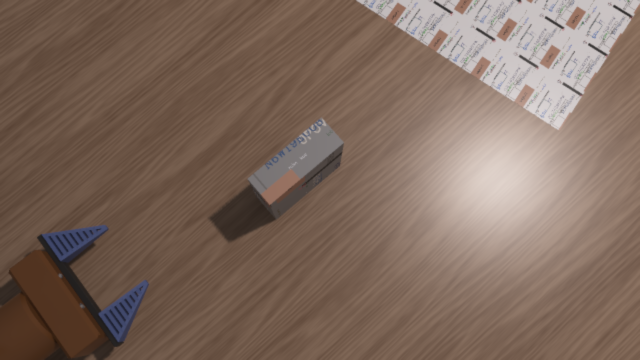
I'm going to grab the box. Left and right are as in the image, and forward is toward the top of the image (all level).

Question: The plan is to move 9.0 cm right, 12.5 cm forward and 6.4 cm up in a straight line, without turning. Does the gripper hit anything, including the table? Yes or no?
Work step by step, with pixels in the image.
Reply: Path of the gripper's tip: (126, 254) to (217, 104)
Height above the table: 4.6 cm to 11.0 cm
Nothing is in the way.
Answer: No
